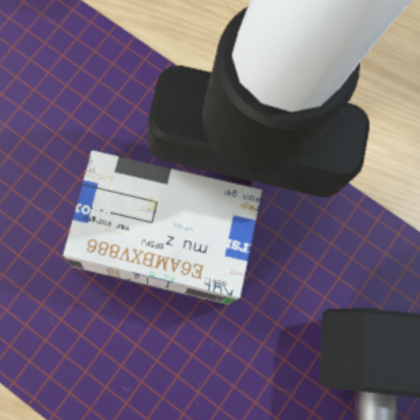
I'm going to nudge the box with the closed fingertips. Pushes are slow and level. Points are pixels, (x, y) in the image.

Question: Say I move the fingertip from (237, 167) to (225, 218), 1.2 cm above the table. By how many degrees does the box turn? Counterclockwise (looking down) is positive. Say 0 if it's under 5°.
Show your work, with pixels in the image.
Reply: In the image, it goes mostly down.
The center of mass is at (162, 229).
The push's line passes right of the center of mass.
Pushing down, right of the center of mass, turns it clockwise.
Answer: -11
